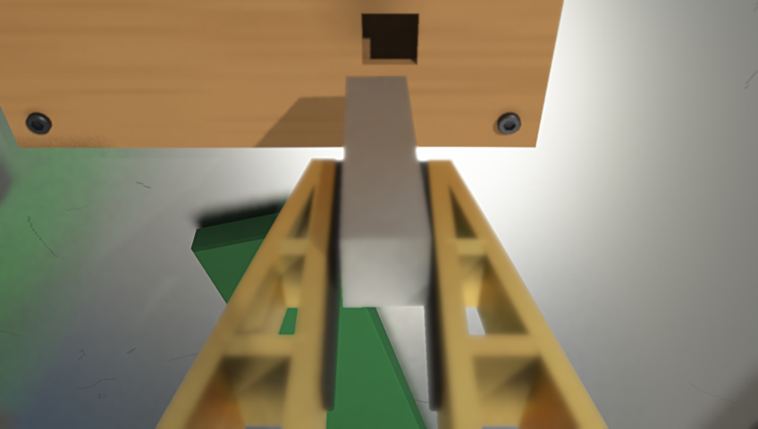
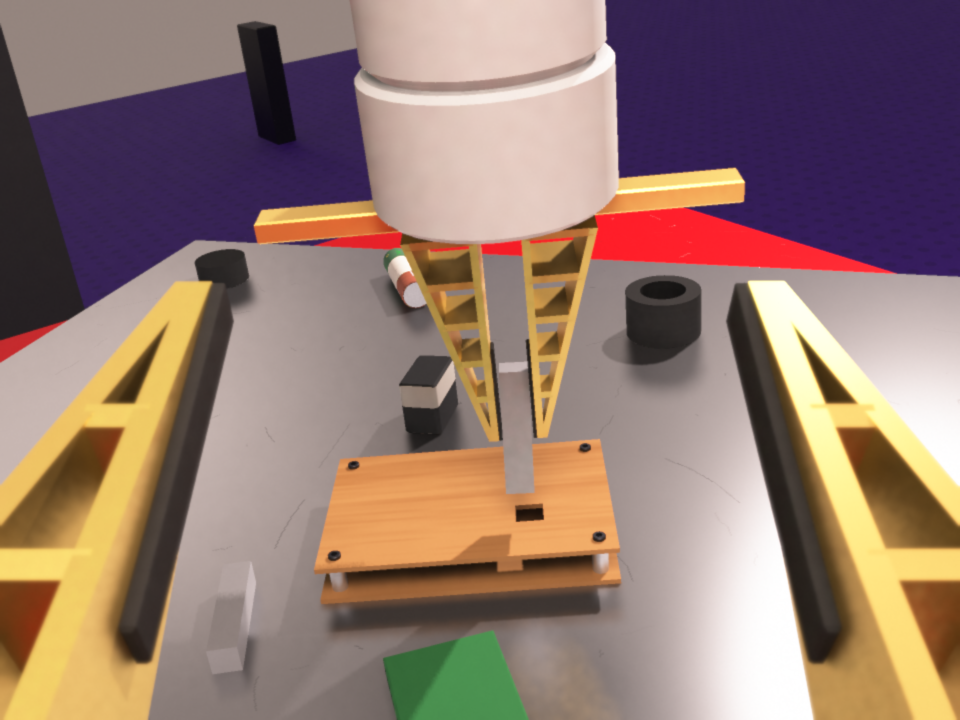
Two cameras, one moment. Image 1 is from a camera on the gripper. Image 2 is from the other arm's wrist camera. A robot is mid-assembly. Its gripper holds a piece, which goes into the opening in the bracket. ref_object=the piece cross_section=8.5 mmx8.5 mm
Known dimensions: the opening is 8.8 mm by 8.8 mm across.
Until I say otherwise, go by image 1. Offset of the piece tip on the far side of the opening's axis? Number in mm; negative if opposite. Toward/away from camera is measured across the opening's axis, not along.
3.6
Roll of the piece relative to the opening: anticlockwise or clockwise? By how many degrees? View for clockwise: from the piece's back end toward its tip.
0 degrees
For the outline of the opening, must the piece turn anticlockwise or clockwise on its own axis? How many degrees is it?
0 degrees
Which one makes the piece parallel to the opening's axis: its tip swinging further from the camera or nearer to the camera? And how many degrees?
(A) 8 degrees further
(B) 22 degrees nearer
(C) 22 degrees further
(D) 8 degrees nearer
D
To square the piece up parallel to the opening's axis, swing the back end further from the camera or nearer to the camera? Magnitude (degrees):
8 degrees further
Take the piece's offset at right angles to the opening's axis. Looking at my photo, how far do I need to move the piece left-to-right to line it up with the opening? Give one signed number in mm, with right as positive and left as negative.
+2.1 mm
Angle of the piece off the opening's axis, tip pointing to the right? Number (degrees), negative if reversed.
-2
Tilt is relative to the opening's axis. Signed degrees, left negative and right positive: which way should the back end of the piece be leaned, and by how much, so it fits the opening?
-2°
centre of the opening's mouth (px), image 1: (390, 39)
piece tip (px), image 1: (376, 103)
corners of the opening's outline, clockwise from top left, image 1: (361, 13), (419, 13), (417, 64), (362, 64)
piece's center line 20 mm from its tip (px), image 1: (380, 175)
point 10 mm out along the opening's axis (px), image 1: (390, 73)
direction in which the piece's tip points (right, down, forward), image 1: [-0.03, -0.56, 0.83]
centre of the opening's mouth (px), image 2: (529, 512)
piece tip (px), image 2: (520, 487)
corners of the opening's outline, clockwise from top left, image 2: (515, 505), (542, 503), (544, 519), (515, 522)
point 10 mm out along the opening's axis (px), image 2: (527, 486)
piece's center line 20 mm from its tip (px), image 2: (516, 426)
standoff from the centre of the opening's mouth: 12.2 mm
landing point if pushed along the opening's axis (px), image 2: (523, 520)
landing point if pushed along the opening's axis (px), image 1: (376, 60)
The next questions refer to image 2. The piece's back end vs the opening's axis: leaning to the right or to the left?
right
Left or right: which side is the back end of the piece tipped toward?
Right
